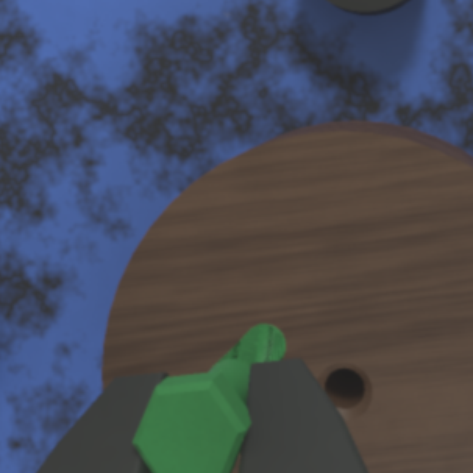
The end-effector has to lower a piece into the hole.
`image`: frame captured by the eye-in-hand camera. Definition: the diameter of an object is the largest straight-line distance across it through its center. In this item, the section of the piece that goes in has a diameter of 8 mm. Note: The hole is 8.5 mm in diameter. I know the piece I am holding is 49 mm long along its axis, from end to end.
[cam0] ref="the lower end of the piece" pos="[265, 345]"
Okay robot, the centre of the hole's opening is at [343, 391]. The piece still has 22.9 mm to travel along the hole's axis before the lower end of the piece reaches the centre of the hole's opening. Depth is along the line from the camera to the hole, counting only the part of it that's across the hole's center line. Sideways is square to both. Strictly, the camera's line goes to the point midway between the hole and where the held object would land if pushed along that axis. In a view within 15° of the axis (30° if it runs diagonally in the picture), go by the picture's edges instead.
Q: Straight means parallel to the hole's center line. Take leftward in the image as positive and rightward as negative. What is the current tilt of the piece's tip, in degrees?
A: -2°
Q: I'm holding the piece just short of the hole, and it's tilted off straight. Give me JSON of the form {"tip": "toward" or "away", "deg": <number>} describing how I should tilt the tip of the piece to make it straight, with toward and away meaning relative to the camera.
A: {"tip": "toward", "deg": 6}
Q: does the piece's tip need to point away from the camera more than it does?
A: no
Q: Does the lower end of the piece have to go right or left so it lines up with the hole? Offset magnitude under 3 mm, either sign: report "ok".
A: right
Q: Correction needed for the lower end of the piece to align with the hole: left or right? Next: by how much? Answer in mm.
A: 17 mm right
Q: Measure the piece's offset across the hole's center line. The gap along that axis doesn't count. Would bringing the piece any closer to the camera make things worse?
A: Yes
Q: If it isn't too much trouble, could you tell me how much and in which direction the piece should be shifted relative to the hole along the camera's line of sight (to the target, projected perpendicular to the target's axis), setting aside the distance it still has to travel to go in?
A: 11 mm away from the camera
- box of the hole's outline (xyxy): [323, 370, 364, 412]
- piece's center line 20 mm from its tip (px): [240, 374]
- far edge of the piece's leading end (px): [257, 365]
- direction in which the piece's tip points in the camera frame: [0.08, 0.12, 0.99]
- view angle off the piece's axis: 16 deg
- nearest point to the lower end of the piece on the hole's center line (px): [331, 441]
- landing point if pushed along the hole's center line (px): [286, 308]
